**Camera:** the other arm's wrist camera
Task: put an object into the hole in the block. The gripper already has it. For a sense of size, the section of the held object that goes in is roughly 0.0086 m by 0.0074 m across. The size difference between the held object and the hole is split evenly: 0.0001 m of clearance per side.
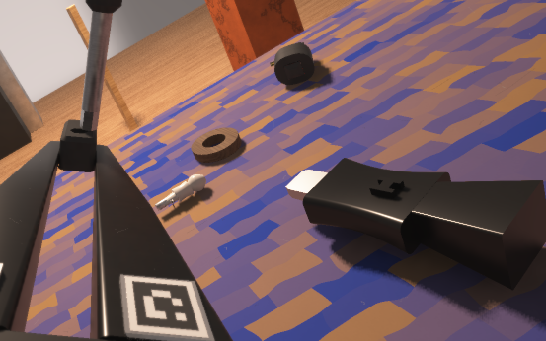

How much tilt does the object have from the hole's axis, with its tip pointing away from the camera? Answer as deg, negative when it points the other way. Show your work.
If it were straight, the object would be seen about 74° from end-on
It's seen about 67° from end-on
Its tail end leans 74 - 67 = 7° towards the camera, so its tip points away from the camera
Answer: +7

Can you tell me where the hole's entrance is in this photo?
(78, 130)

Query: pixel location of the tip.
(88, 128)

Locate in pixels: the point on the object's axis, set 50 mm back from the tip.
(101, 20)

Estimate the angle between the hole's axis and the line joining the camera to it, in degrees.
73 deg

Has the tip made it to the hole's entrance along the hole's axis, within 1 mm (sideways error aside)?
yes

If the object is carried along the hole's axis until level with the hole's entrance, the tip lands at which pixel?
(88, 130)
